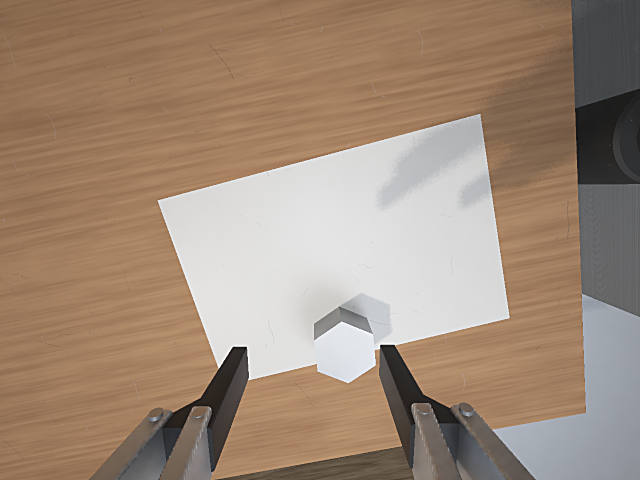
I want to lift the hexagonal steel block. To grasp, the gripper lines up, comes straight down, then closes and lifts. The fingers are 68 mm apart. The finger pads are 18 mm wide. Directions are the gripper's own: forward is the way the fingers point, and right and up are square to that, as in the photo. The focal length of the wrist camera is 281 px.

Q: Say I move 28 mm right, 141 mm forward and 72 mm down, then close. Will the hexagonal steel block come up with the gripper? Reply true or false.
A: true

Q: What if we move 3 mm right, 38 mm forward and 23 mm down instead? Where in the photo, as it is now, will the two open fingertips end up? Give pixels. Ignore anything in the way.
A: (268, 358) and (370, 357)

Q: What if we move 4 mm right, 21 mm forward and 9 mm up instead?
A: (262, 327) and (378, 325)

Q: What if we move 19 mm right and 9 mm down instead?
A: (285, 376) and (415, 374)

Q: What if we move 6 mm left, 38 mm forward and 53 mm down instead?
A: (257, 399) and (356, 397)

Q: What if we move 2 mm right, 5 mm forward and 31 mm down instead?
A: (257, 406) and (379, 404)

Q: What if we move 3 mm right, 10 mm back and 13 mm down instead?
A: (250, 398) and (388, 396)

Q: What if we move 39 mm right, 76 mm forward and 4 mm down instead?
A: (321, 306) and (407, 305)

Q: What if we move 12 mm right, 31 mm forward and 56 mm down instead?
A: (282, 409) and (384, 407)
